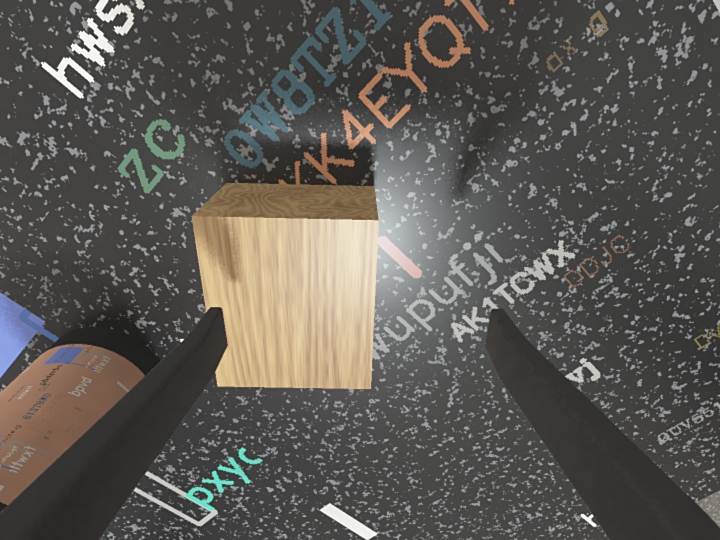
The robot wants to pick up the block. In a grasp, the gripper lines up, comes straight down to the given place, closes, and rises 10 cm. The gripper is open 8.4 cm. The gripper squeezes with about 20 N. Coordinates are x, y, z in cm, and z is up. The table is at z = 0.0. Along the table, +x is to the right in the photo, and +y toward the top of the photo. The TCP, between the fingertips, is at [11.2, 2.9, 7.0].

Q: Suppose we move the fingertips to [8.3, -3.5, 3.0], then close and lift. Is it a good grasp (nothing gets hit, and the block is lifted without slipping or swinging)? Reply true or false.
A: false

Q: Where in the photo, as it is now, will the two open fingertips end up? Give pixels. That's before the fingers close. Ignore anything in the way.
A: [205, 394] and [384, 395]
